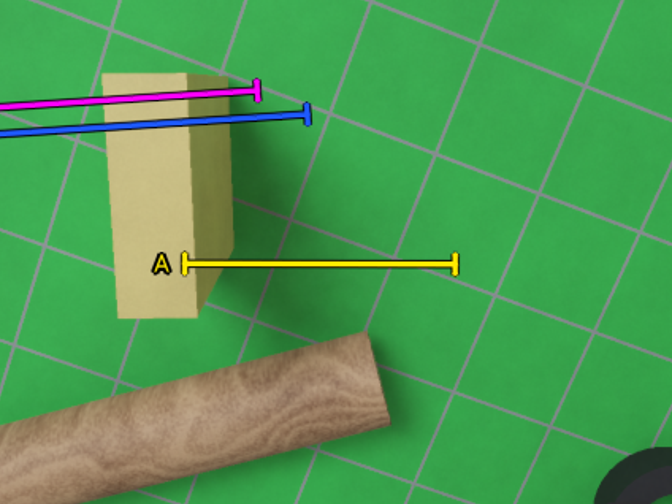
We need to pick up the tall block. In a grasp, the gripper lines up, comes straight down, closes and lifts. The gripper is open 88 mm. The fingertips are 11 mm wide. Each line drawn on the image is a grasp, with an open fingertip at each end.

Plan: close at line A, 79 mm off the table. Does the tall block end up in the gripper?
No
